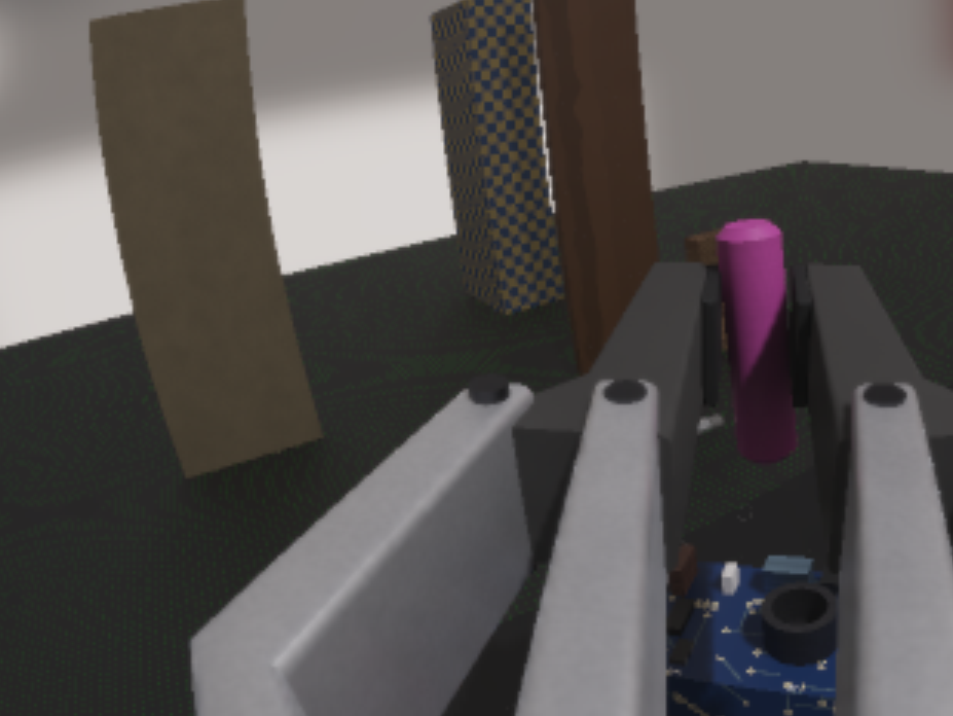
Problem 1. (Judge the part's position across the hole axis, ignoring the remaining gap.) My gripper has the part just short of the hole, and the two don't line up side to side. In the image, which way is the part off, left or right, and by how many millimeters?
Left, 4.2 mm
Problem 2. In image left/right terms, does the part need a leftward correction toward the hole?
No
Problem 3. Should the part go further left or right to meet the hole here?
right
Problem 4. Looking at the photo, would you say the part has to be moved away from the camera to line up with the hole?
Yes
